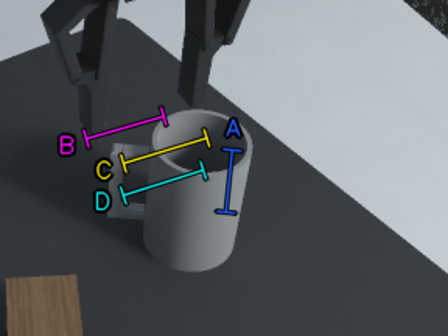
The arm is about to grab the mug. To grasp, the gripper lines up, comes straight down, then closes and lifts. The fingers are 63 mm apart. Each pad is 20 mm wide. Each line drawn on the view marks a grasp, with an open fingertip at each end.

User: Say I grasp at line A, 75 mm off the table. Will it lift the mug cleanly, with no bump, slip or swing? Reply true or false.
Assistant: false
